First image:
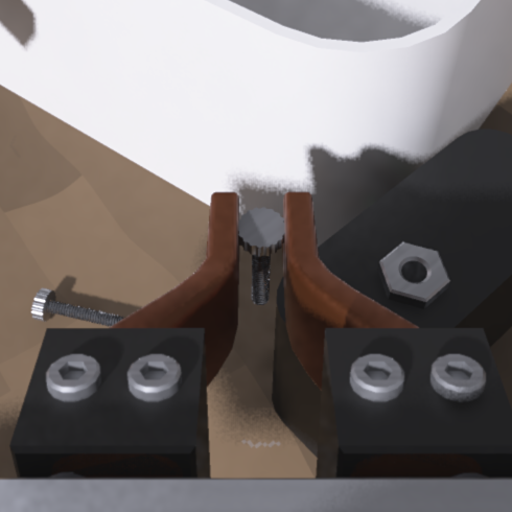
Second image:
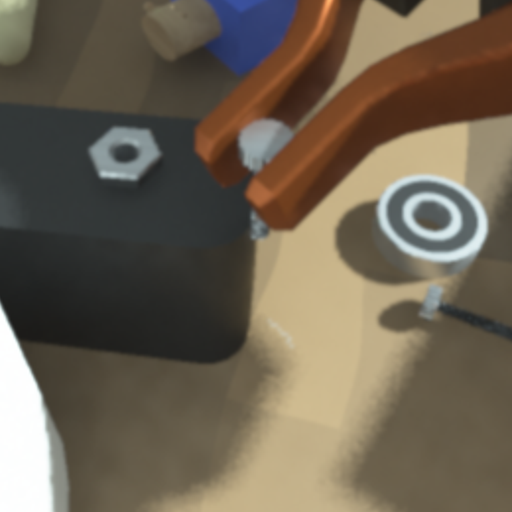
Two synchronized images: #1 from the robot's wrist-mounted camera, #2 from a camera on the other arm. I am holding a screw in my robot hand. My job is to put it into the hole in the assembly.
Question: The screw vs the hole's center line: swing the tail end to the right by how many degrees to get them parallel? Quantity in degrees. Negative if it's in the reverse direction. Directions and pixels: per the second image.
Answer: 0
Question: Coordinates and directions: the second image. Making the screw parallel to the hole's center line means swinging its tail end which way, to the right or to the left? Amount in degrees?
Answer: 0°
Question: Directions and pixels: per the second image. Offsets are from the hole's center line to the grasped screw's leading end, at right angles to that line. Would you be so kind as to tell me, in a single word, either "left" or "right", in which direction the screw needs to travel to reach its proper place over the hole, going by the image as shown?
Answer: left
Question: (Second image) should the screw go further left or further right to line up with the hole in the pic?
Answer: further left
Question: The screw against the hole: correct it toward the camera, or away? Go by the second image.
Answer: away
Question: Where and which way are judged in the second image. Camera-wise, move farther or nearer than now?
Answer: Farther
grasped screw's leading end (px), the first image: (260, 298)
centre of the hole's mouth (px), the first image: (414, 269)
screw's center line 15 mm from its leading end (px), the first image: (261, 249)
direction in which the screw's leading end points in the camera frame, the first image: [0.00, 0.59, 0.81]
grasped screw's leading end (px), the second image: (259, 232)
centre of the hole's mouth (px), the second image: (125, 151)
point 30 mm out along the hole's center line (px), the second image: (103, 4)
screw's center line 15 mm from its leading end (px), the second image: (264, 168)
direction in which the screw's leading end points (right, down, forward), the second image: [0.04, 0.61, 0.79]
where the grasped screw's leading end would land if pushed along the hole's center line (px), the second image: (259, 232)
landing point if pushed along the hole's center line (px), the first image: (260, 298)
